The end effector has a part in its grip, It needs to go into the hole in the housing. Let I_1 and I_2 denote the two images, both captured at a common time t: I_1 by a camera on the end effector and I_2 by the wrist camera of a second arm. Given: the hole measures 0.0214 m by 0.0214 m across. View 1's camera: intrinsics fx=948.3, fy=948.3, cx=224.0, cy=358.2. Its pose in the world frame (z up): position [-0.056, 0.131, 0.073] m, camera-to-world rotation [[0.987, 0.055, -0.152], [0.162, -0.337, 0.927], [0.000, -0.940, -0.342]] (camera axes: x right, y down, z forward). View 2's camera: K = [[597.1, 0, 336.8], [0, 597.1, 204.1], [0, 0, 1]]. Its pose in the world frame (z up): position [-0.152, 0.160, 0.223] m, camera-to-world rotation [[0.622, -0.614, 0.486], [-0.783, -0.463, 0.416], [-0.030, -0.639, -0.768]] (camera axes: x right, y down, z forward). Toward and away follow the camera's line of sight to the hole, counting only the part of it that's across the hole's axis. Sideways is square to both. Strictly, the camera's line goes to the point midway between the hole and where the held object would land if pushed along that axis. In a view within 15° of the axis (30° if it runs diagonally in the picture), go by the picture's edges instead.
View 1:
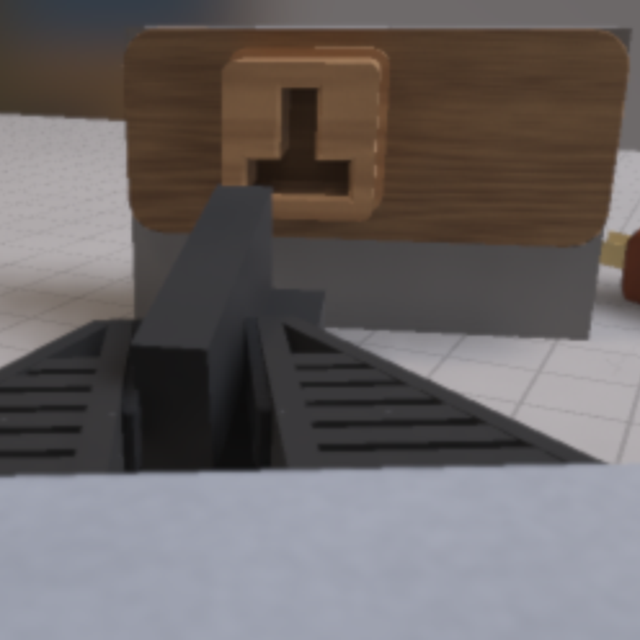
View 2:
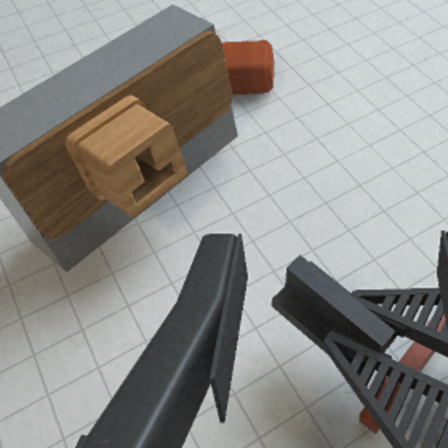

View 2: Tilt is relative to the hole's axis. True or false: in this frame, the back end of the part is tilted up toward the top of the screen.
False

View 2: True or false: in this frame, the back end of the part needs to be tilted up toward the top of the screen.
True

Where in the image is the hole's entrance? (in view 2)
(151,171)

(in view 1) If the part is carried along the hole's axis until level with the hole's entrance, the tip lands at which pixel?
(297,173)

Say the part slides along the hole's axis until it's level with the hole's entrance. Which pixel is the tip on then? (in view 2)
(155,181)

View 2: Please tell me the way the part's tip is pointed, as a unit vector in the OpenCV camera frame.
[-0.76, -0.58, 0.29]

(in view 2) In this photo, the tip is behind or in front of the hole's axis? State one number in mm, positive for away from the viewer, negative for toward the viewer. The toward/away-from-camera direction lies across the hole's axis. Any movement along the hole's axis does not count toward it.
+6

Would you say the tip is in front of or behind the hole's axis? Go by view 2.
Behind

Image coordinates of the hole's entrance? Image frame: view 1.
(298,142)

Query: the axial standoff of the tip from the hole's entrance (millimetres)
75 mm

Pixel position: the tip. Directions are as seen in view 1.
(246,262)

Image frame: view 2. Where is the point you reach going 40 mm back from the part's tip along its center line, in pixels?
(378,346)

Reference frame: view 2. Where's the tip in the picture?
(291,274)

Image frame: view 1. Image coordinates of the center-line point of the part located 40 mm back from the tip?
(179,433)

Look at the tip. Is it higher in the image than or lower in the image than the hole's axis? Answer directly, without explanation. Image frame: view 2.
Lower

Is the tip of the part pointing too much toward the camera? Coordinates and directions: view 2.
Yes

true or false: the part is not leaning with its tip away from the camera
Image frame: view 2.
true

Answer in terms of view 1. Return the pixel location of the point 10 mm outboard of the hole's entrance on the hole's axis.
(293,149)

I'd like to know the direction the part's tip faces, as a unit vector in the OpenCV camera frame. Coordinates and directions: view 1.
[0.18, -0.49, 0.85]

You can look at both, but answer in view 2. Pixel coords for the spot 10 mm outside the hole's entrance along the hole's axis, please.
(167,182)
